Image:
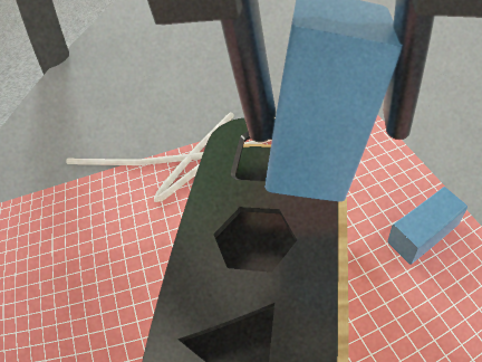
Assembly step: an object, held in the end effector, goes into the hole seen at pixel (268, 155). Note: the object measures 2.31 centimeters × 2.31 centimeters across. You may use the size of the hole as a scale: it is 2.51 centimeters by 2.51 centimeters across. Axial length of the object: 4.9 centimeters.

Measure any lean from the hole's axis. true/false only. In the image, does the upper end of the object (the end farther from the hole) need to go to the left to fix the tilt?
true

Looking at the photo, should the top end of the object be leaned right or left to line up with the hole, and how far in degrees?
Left, 11°

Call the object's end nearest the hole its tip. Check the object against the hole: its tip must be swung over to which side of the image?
Right

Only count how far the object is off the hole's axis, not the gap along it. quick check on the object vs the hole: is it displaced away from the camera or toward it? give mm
toward the camera, 34 mm

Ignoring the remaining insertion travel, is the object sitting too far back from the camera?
No.

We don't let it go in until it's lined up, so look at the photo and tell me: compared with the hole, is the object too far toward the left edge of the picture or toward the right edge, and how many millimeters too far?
Toward the right edge, 13 mm

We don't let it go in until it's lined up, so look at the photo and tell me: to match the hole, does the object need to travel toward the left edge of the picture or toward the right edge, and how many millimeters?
Toward the left edge, 13 mm
